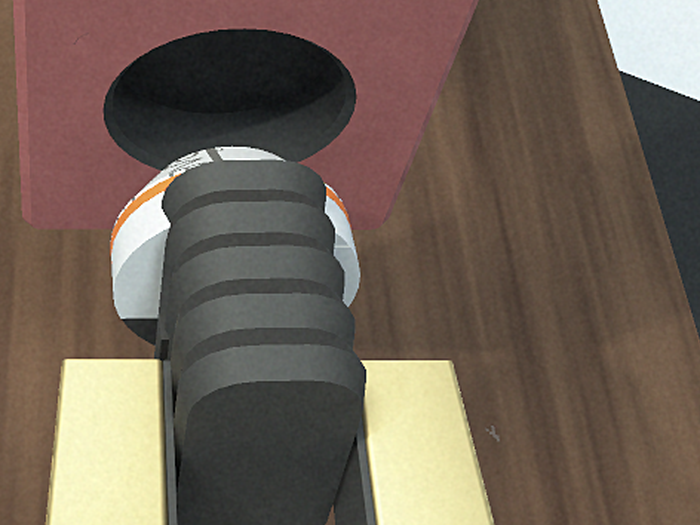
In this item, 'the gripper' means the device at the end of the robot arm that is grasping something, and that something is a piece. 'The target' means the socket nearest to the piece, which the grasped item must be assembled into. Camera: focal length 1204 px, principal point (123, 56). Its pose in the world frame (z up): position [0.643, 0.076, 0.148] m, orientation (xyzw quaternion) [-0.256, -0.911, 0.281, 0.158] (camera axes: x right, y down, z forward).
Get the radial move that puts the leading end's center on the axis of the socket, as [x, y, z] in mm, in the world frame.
[0.0, -0.3, 6.3]

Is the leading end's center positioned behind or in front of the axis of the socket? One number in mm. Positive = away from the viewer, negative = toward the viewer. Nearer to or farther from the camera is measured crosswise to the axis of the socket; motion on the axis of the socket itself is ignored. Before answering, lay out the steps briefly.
Leading end at (224, 200), socket at (229, 109)
Gap along the axis ≈ 8.3 mm
Pushed straight in, it lands at (218, 141)
Its miss has a component of 30.2 px away from the viewer
Scale that way ≈ 4.97 px/mm
Offset = 30.2 / 4.97 = 6.1 mm
Answer: 6.1

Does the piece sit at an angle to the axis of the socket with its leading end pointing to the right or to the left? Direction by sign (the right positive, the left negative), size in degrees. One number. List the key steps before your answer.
Leading end at (224, 200)
30 mm back along its center line: (257, 442)
If it were straight, that would be at (247, 461)
The difference has a component of 11.6 px to the right
At about 10.35 px/mm, that's 11.6 / 10.35 = 1.1 mm
Its back end leans asin(1.1 / 30) = 2° that way, so its leading end points to the left
Answer: -2

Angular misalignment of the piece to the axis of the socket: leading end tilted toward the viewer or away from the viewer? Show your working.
If it were straight, the piece would be seen about 58° from end-on
It's seen about 50° from end-on
Its back end leans 58 - 50 = 8° toward the viewer, so its leading end points away from the viewer
Answer: Away

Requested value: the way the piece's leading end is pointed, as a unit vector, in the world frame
[-0.54, -0.82, -0.18]

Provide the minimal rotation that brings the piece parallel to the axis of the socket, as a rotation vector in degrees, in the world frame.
[-7, 5, 0]

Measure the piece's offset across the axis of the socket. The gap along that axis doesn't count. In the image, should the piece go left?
No

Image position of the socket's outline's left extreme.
(113, 120)

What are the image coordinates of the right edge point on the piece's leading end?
(304, 191)

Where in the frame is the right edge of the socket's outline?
(347, 99)

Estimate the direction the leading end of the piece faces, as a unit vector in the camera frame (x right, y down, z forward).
[-0.04, -0.68, 0.73]

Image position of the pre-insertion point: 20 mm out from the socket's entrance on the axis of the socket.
(244, 265)
